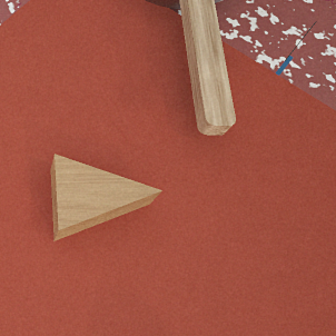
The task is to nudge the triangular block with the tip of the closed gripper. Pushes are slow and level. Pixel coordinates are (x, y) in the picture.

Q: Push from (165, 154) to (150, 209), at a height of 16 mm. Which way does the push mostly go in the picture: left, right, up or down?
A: down

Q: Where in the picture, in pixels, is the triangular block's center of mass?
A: (88, 197)

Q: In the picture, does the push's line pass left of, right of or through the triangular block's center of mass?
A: Right of it

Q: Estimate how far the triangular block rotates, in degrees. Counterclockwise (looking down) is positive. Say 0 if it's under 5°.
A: -20
